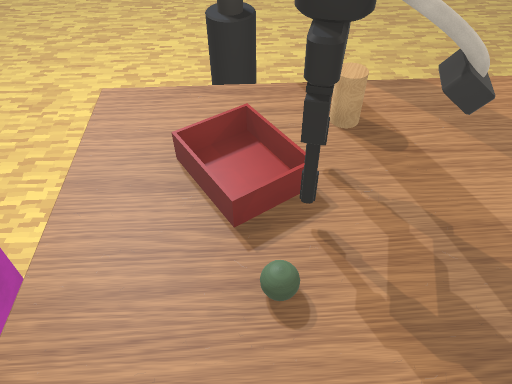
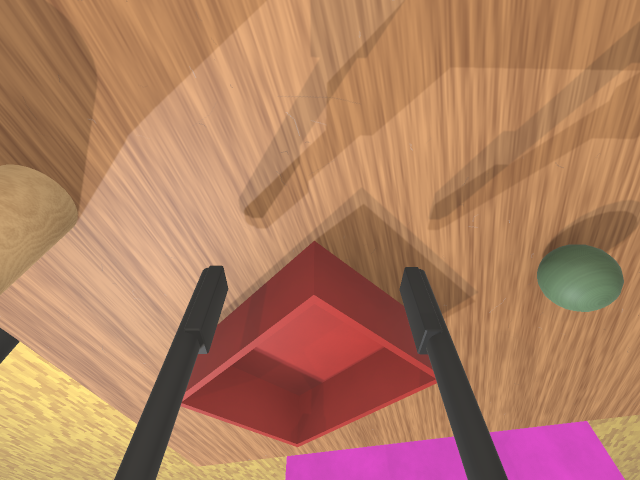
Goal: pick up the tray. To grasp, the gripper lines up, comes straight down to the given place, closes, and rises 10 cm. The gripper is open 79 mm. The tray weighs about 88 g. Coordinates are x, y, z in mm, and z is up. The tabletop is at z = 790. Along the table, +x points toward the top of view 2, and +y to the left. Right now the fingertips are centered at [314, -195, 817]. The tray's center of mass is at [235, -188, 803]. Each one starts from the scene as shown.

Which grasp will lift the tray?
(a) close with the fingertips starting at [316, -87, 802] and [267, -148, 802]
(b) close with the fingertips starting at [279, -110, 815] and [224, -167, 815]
(b)
